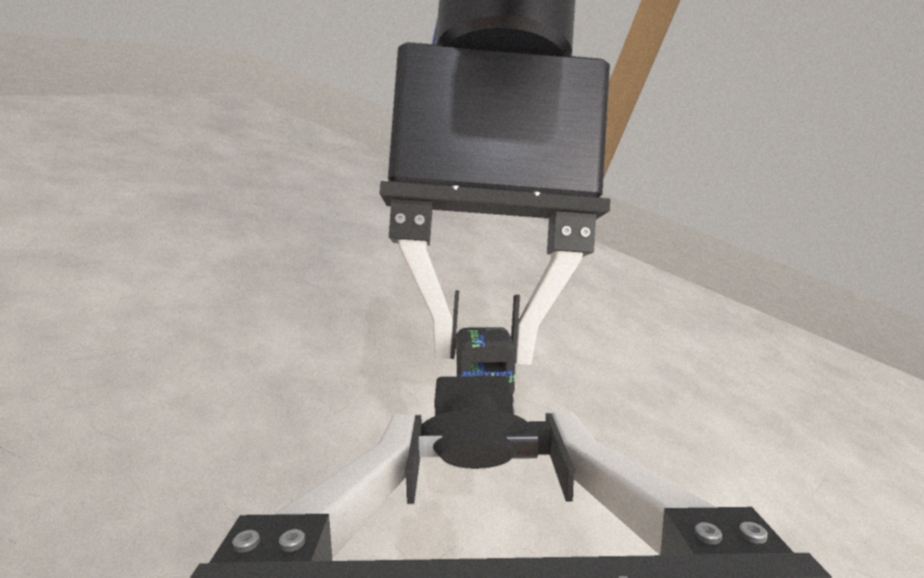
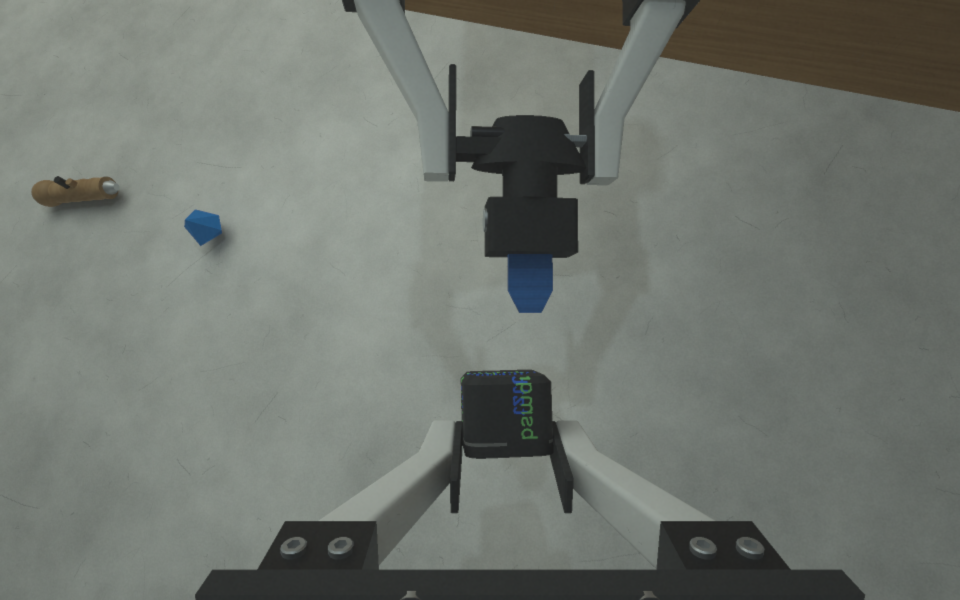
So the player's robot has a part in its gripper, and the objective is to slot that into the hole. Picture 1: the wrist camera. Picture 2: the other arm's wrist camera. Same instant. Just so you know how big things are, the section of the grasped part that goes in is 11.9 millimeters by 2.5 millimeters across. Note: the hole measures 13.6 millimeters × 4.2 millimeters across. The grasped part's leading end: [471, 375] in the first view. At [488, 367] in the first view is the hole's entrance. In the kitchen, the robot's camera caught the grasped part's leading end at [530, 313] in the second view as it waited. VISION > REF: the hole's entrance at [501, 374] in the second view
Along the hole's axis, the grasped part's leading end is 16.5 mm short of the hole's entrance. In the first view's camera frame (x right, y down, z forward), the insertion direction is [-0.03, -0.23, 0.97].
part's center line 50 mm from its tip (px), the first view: [476, 449]
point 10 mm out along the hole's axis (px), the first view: [490, 378]
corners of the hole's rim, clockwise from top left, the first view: [471, 363], [505, 362], [505, 372], [471, 373]
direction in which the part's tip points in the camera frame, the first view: [-0.01, -0.22, 0.98]
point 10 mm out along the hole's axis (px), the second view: [500, 337]
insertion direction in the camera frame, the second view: [0.02, 1.00, -0.05]
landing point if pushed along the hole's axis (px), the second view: [531, 374]
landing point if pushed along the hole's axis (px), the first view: [468, 359]
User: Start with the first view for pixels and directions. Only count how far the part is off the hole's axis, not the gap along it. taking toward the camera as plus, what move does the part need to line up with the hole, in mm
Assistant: -5.0 mm
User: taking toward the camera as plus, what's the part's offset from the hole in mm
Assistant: +5.0 mm
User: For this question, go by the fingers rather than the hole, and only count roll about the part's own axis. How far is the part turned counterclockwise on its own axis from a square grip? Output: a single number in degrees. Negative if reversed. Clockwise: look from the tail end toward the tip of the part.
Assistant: 0
